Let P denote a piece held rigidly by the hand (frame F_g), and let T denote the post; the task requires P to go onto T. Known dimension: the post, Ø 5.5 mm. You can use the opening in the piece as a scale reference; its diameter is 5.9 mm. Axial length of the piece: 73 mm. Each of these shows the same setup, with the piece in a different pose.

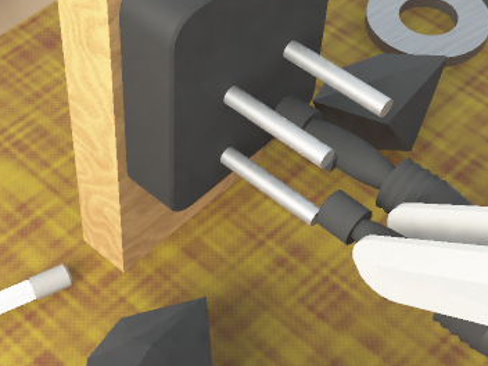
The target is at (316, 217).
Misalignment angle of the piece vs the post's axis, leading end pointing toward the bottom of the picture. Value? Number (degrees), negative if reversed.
-1.1

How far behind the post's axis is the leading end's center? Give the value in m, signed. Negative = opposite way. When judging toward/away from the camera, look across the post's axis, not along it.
0.001

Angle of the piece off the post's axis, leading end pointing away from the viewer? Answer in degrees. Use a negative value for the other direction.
-1.8

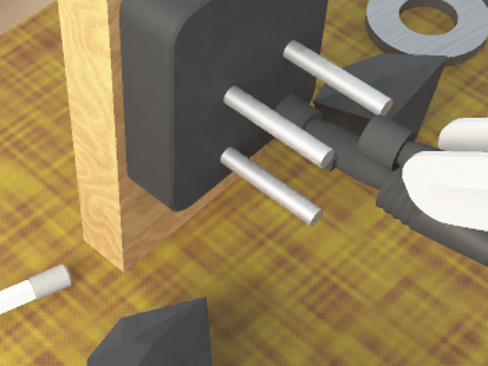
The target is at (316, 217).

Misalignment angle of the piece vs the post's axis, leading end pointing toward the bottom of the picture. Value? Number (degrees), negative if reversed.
4.7

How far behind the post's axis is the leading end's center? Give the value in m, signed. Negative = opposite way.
-0.011

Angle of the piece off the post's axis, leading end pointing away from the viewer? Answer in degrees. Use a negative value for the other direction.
-3.5

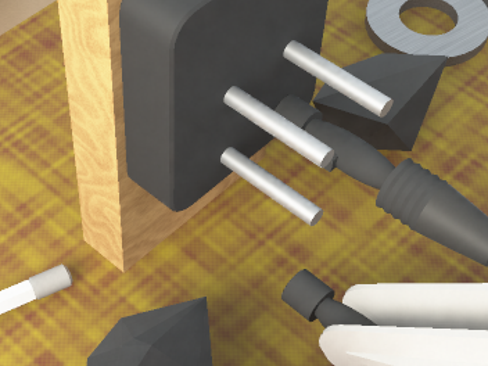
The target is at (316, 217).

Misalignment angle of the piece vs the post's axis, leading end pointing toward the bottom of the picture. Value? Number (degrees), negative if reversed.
-1.4

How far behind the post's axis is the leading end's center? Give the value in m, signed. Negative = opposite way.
0.015

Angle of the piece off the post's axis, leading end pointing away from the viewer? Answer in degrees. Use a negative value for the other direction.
-1.4
